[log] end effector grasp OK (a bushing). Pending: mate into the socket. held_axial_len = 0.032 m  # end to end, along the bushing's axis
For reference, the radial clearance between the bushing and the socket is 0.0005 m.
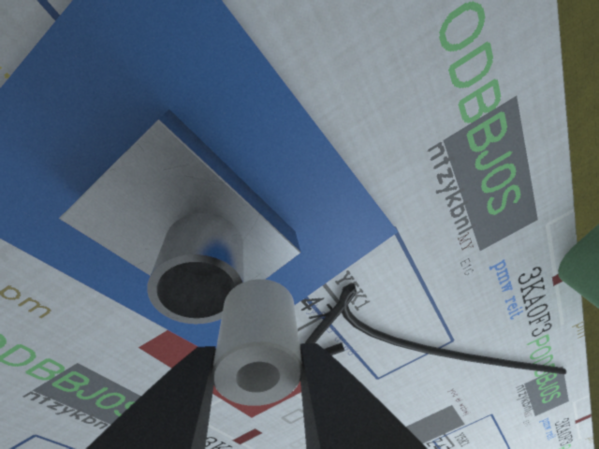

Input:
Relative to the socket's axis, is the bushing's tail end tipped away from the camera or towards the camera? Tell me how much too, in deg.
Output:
towards, 5°

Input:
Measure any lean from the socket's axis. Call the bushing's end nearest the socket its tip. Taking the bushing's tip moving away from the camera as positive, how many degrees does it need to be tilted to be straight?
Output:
-5°

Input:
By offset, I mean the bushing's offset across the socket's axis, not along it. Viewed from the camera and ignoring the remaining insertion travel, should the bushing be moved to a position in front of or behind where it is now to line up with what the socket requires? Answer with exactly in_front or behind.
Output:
in_front

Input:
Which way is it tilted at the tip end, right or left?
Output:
right

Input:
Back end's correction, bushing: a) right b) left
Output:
a

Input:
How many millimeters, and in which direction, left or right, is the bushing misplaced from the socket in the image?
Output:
23.8 mm, right
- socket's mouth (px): [197, 291]
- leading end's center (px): [259, 308]
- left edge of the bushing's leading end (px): [223, 306]
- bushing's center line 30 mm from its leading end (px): [258, 372]
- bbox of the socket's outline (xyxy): [156, 261, 235, 318]
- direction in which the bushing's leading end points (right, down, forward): [-0.11, -0.43, 0.90]
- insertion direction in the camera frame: [-0.17, -0.51, 0.84]
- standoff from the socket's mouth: 3.4 mm
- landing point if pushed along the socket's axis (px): [259, 301]
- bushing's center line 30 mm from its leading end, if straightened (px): [264, 378]
